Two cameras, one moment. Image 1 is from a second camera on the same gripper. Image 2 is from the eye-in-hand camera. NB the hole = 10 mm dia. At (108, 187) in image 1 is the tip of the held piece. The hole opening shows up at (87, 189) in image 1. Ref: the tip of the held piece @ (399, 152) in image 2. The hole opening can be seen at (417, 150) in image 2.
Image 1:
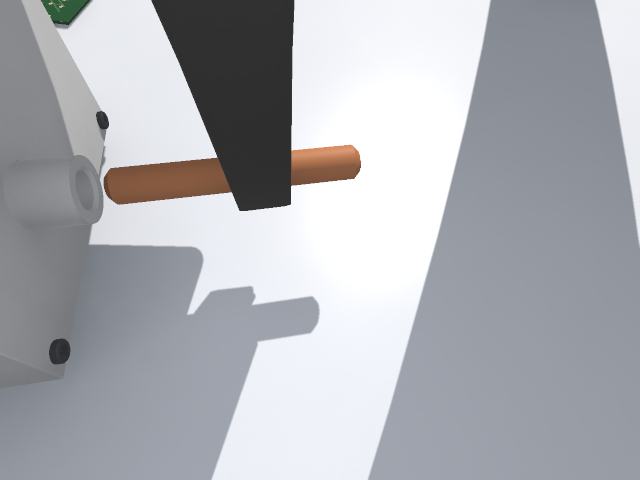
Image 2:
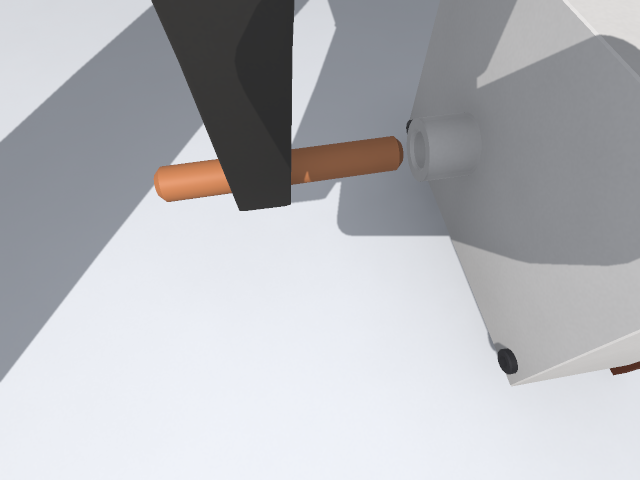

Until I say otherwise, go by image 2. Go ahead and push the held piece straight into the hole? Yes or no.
Yes. It's lined up and straight, so guide it straight in.
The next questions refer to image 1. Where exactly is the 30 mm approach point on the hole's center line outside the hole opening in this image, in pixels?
(210, 177)
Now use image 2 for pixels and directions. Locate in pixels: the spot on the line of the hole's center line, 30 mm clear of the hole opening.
(309, 164)
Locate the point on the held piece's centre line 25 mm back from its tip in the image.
(309, 164)
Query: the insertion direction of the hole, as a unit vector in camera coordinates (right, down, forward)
[0.99, -0.14, 0.08]
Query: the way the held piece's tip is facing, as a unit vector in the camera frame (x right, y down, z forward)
[0.98, -0.15, 0.09]
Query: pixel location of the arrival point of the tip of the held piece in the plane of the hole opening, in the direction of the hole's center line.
(417, 150)
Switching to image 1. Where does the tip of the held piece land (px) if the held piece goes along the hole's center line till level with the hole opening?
(87, 189)
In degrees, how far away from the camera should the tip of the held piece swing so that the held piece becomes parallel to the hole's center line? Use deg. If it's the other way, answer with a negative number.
0
